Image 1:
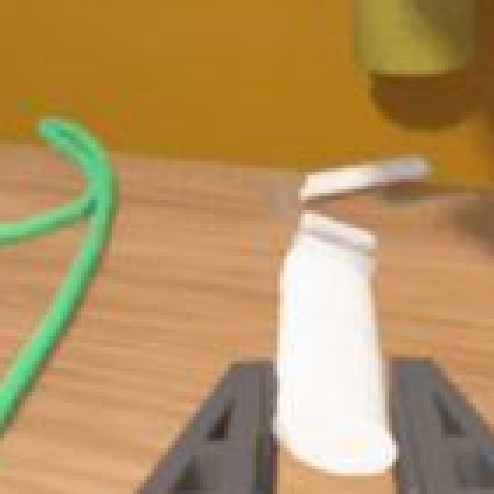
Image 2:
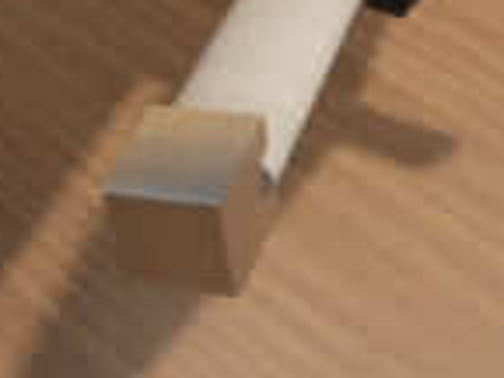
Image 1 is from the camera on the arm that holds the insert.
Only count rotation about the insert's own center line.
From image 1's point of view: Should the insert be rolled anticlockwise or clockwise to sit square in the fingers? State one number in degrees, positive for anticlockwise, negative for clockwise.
21
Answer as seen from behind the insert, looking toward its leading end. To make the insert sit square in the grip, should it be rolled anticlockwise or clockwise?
Anticlockwise
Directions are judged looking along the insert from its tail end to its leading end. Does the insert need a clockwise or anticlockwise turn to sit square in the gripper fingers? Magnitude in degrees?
21 deg anticlockwise
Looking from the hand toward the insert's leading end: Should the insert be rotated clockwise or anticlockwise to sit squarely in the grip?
Anticlockwise
